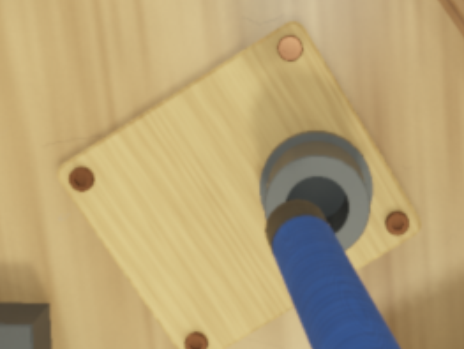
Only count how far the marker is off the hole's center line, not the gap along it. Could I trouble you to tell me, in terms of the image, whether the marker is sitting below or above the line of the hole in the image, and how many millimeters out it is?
Above, 1.0 mm

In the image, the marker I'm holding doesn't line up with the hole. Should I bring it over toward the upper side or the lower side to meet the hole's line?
lower

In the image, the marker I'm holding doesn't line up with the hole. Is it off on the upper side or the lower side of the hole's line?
upper

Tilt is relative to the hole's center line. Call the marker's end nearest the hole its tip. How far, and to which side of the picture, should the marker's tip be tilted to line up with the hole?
10.4° to the right

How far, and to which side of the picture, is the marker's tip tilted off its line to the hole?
10.4° to the left

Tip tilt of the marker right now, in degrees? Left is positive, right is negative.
+10.4°

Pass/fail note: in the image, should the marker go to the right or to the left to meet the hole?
To the right

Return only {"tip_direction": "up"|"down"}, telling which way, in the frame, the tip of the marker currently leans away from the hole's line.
{"tip_direction": "up"}

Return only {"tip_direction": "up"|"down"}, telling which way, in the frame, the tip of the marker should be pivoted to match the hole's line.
{"tip_direction": "down"}

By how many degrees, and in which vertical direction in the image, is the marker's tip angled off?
8.5° up
